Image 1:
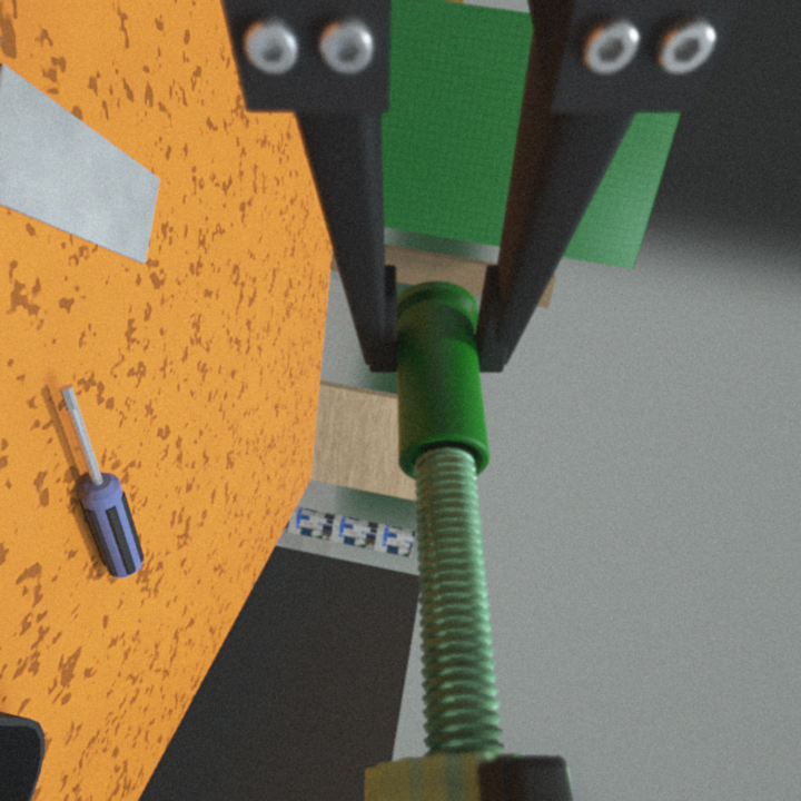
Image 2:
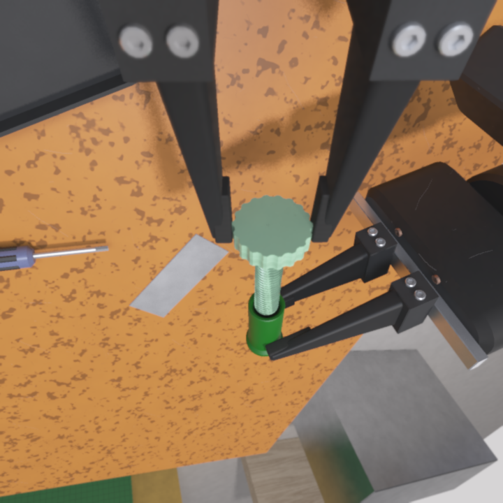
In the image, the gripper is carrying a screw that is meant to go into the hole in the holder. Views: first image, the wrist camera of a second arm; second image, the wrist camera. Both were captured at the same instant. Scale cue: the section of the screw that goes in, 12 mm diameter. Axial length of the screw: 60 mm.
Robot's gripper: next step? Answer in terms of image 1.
It's lined up and straight, so slide it straight in.
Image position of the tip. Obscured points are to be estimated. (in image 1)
(444, 463)
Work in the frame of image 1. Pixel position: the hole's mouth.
(444, 462)
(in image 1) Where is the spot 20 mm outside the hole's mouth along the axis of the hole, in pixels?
(450, 557)
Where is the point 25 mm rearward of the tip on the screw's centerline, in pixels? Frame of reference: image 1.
(452, 586)
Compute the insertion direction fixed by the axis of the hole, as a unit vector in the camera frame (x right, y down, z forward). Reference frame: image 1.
[-0.01, -0.78, 0.63]
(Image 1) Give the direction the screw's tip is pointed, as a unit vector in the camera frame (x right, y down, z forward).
[-0.01, -0.77, 0.63]
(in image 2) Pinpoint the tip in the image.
(266, 304)
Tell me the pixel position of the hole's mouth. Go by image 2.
(266, 304)
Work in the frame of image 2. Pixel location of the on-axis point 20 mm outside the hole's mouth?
(268, 282)
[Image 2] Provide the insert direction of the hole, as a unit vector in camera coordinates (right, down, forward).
[0.00, 0.58, 0.81]
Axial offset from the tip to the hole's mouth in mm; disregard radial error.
0.2 mm
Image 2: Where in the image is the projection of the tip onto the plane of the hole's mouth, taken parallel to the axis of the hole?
(266, 304)
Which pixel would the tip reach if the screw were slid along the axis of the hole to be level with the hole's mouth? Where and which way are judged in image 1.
(444, 463)
